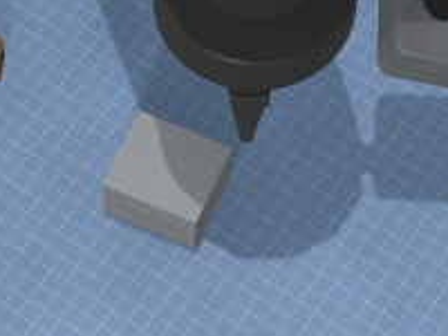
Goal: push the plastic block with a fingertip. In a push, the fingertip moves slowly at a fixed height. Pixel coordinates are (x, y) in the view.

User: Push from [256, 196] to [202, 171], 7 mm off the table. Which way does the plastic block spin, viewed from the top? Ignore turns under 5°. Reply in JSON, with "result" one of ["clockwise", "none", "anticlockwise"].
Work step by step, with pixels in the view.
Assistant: In the view, it goes mostly left.
The center of mass is at [167, 180]. Projected to the push's height, it's at [167, 188].
The push's line passes above the center of mass.
Pushing left, above the center of mass, turns it counterclockwise.
Answer: {"result": "anticlockwise"}
